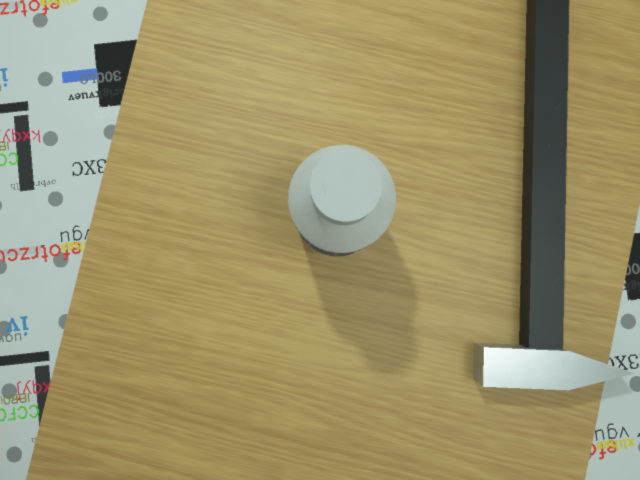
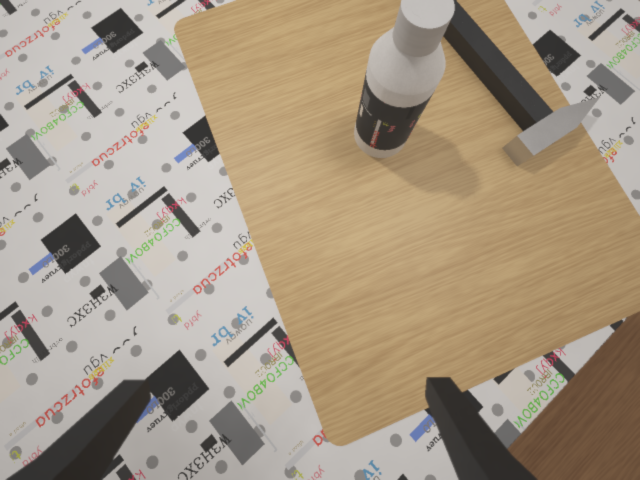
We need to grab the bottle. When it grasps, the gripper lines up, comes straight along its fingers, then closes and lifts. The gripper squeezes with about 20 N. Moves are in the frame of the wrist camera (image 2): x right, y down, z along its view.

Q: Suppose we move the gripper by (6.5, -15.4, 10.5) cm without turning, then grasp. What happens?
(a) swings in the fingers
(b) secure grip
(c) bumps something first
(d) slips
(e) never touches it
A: b
